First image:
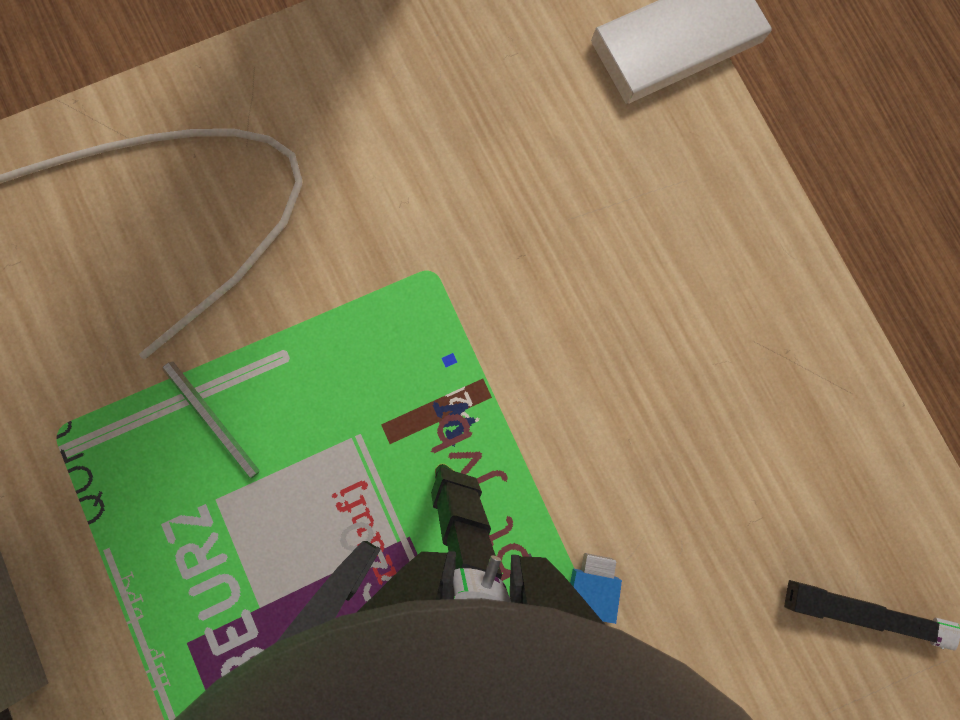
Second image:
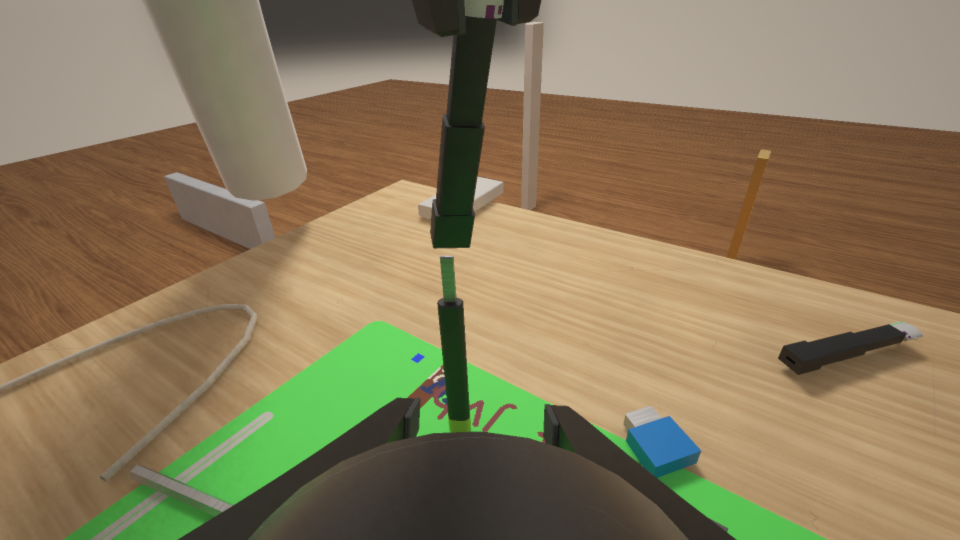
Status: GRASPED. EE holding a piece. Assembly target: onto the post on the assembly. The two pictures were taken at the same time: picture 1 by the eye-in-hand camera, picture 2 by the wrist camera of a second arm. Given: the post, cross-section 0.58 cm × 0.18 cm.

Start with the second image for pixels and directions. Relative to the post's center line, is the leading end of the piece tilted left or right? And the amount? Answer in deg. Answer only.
8° left
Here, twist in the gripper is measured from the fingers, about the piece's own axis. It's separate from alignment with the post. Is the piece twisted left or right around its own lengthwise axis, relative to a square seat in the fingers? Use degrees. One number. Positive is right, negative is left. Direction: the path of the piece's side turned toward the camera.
-17
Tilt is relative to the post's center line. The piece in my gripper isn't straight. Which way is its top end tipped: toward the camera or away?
Toward the camera.
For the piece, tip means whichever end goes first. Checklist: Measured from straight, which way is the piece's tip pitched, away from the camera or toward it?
The tip is pitched 12° away from the camera.
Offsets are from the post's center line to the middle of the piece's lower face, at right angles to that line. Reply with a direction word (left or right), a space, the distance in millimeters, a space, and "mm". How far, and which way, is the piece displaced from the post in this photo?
right 1.8 mm
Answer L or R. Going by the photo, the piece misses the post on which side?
R
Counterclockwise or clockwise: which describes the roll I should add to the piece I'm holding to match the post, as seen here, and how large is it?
Clockwise, 17°.
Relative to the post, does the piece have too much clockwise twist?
No.
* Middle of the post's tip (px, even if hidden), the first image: [449, 482]
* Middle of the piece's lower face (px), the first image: [454, 485]
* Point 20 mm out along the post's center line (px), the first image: [450, 485]
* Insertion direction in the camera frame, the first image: [-0.07, 0.14, 0.99]
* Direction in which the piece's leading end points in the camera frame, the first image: [-0.12, -0.11, 0.99]
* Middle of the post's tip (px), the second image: [446, 256]
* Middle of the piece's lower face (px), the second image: [449, 239]
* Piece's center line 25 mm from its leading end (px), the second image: [455, 187]
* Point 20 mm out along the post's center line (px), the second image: [443, 212]
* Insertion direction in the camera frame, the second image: [0.03, 0.85, 0.53]
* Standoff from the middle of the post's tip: 0.76 cm
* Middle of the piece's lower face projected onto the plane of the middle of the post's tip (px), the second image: [451, 256]
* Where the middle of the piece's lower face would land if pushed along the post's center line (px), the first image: [453, 484]
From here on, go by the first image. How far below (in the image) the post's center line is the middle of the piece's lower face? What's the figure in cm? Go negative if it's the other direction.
0.09
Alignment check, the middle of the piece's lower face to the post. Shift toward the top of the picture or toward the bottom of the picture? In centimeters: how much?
0.09 cm up
